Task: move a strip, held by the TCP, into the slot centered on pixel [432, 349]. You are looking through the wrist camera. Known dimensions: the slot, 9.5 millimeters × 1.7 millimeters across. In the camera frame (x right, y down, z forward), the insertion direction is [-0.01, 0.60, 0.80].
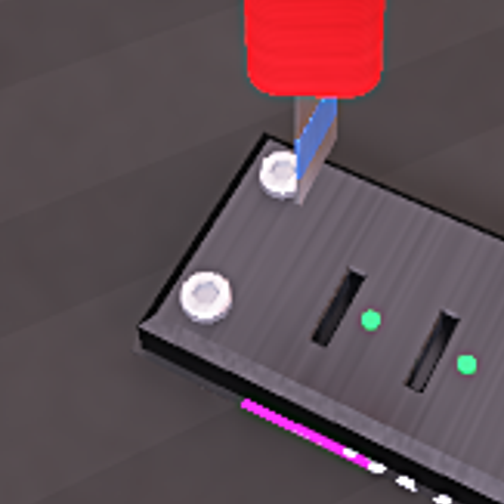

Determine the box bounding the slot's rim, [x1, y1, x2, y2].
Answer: [406, 310, 458, 390]
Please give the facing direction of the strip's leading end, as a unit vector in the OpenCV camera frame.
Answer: [0.01, 0.63, 0.77]
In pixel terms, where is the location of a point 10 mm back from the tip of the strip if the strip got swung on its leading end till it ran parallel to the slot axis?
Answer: (318, 109)
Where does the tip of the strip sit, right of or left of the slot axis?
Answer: left
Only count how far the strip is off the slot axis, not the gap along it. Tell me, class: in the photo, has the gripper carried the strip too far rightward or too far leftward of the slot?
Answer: It has carried it too far leftward.
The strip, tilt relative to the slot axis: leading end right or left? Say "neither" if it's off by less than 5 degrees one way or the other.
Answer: neither
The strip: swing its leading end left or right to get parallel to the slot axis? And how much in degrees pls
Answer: left, 1 degree
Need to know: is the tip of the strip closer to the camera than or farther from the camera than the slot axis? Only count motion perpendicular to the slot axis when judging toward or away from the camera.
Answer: farther
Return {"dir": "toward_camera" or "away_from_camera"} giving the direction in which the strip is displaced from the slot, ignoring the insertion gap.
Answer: {"dir": "away_from_camera"}
